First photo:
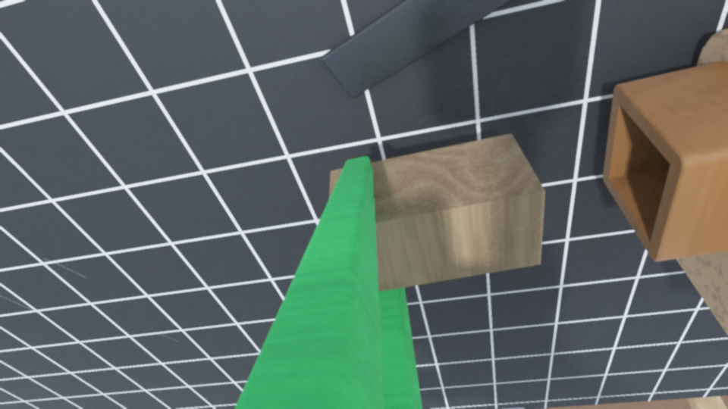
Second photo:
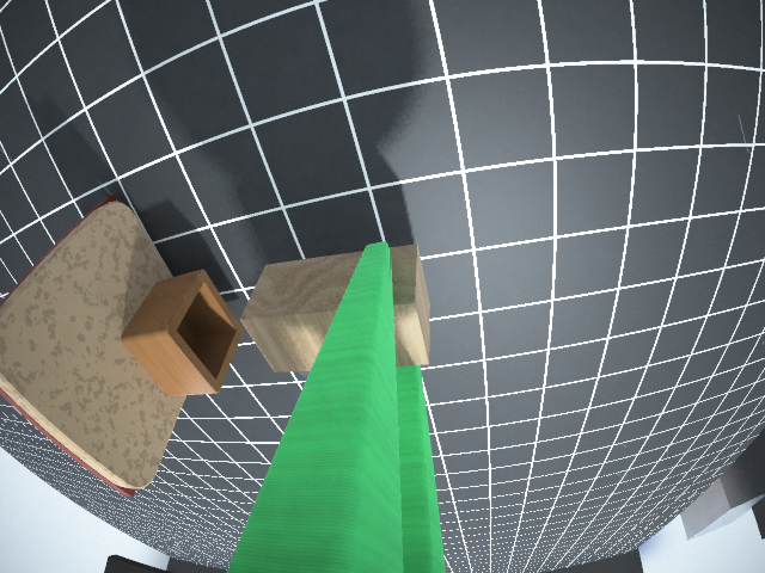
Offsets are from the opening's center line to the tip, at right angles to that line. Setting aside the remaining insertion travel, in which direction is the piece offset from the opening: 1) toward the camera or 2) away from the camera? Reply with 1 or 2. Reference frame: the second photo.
1

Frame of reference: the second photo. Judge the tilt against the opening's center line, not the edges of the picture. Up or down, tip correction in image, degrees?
Down 5°

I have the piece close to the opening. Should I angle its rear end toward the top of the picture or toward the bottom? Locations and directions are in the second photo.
Top

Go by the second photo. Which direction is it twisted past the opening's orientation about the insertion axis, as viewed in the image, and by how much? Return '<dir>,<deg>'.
counterclockwise,2

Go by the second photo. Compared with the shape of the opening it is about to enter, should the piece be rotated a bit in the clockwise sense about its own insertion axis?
Yes
